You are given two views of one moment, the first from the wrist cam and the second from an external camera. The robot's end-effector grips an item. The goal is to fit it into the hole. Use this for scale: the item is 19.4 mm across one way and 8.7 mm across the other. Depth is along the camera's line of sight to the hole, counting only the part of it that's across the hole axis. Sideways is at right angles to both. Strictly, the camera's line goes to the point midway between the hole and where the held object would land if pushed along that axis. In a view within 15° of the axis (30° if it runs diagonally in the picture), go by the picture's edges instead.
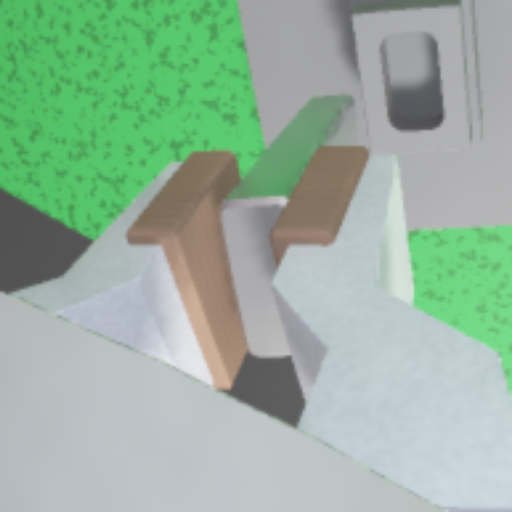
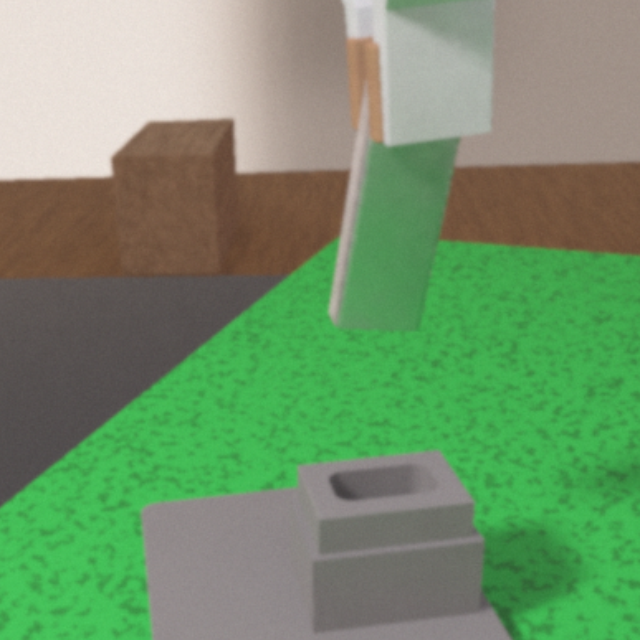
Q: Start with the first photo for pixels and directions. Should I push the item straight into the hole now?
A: Not yet. Swing the item's tail end 9° away from the viewer, pivoting on its tip. Move the item 8.8 mm to the right and 5.0 mm toward the viewer. Then guide it straight in.
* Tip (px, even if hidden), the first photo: (336, 146)
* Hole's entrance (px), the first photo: (412, 82)
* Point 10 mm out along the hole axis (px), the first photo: (407, 97)
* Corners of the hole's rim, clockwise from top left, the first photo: (377, 34), (436, 29), (445, 129), (390, 132)
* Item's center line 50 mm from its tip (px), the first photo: (277, 261)
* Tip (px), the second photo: (373, 322)
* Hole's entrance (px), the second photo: (382, 481)
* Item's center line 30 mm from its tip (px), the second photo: (398, 191)
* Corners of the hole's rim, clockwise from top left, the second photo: (325, 473), (424, 462), (442, 490), (338, 502)
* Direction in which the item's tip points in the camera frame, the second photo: [-0.09, 0.86, 0.50]
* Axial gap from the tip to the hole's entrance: 35.1 mm
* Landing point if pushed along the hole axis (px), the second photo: (371, 460)
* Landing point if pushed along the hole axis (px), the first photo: (368, 85)

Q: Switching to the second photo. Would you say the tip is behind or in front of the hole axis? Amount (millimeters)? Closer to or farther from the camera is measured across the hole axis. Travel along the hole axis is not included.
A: Behind, 9.8 mm
